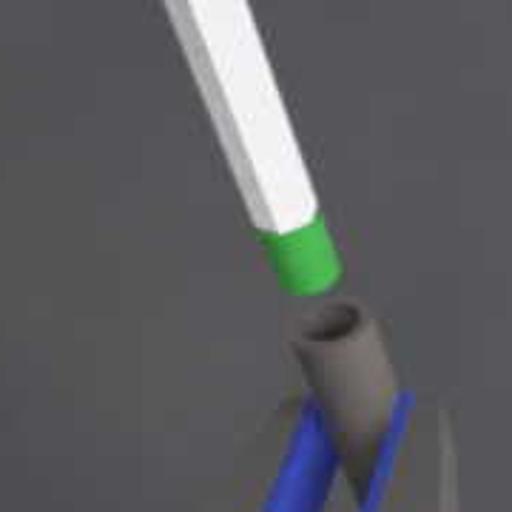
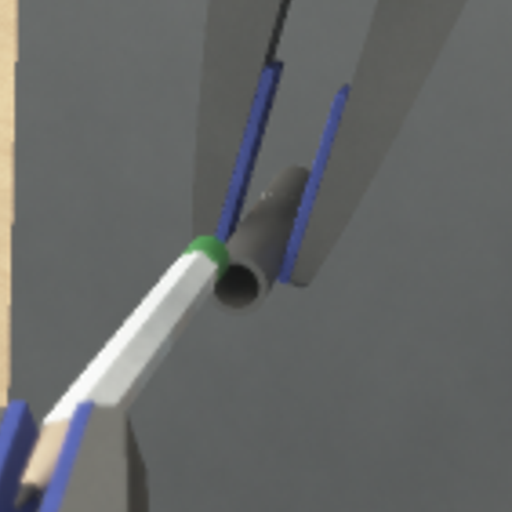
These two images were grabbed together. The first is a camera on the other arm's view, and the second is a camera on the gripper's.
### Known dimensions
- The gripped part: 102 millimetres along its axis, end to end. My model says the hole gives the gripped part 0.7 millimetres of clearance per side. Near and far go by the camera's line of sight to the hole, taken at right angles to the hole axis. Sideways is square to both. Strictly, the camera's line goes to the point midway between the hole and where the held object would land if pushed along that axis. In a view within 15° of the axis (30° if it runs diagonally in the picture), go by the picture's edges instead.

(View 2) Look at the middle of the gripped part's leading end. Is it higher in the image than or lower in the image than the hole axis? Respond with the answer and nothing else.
higher

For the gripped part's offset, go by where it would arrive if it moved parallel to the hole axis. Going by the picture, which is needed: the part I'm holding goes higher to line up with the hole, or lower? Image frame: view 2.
lower
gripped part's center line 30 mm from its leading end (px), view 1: x=228, y=61
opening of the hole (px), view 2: x=235, y=286
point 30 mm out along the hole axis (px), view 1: x=259, y=134
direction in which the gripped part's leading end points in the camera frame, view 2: [0.13, -0.47, 0.88]
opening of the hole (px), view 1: x=329, y=322
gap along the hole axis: 14 mm
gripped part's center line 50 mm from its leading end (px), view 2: x=136, y=350
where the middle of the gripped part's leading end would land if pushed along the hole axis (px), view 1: x=342, y=363

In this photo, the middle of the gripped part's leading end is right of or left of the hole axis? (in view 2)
left

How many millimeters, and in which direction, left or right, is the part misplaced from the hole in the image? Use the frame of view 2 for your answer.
2 mm, left
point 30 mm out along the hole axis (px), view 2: x=201, y=340
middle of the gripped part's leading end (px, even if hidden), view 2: x=209, y=255

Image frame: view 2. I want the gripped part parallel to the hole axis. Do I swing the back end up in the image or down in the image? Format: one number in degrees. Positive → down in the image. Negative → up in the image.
1
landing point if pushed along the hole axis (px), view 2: x=225, y=233
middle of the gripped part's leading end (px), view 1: x=311, y=282

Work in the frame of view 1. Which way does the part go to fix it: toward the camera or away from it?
Away from the camera, 11 mm.

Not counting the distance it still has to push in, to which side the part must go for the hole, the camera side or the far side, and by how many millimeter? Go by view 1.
To the far side, 11 mm.
